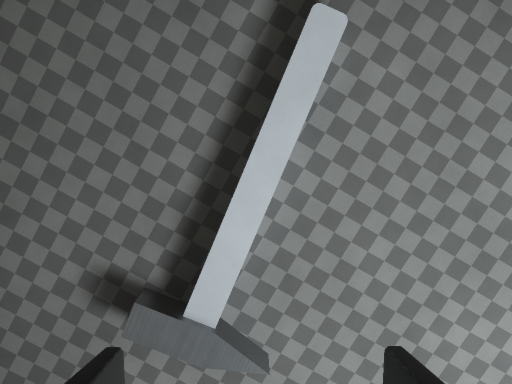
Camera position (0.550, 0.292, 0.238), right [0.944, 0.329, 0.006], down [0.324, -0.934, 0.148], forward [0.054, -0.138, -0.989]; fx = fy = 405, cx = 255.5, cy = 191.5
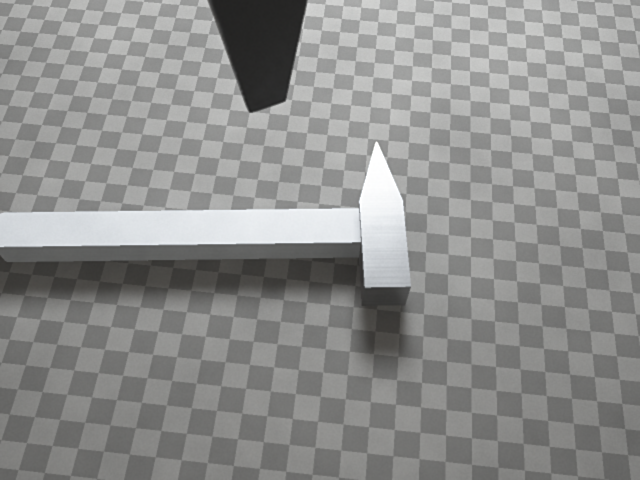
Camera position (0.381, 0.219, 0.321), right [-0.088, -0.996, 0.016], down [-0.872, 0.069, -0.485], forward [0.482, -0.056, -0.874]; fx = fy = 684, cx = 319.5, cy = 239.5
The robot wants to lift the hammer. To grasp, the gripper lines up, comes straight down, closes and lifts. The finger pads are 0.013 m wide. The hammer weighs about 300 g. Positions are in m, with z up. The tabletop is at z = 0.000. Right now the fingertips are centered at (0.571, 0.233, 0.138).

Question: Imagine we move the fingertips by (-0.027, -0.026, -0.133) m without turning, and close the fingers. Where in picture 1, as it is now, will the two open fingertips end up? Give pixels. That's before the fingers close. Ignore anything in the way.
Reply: (139, 263) and (255, 263)

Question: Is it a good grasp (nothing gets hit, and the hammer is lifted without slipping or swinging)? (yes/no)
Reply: yes

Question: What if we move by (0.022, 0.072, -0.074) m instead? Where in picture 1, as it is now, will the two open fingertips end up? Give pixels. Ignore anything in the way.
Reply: (276, 134) and (438, 134)

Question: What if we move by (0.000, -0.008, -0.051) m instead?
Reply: (159, 310) and (335, 309)
